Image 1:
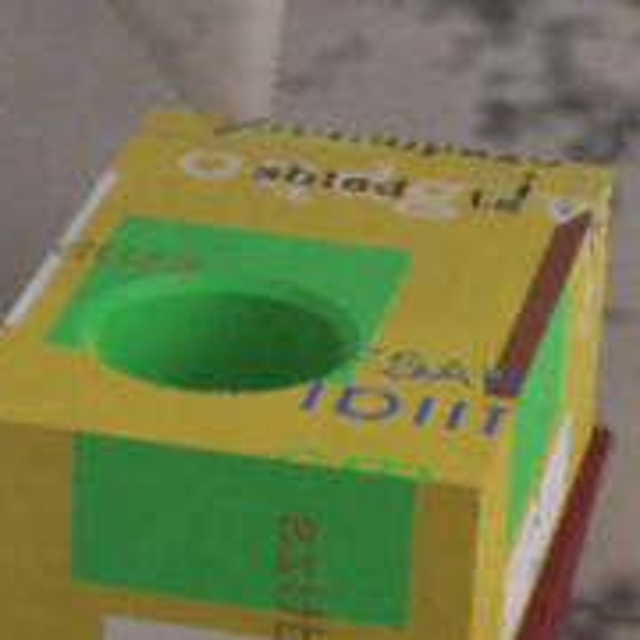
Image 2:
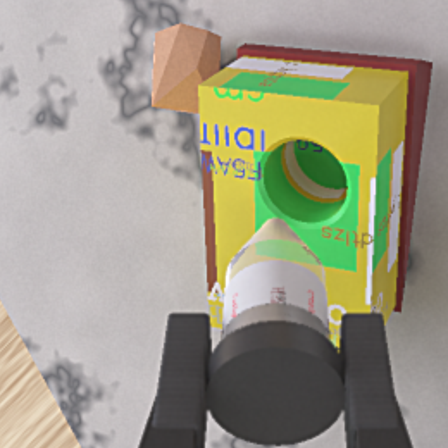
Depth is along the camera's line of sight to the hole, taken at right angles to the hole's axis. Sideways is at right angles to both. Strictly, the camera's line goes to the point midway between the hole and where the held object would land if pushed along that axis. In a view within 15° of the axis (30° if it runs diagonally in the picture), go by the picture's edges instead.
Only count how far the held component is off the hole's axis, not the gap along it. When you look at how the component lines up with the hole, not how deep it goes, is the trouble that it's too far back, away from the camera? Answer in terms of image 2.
Yes
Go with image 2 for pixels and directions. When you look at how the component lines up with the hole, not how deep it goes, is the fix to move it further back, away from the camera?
No
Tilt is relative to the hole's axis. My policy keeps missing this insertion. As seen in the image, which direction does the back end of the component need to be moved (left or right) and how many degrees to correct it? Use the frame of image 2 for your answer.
Left, 22 degrees
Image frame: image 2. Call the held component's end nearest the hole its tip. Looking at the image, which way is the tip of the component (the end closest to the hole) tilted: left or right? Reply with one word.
left
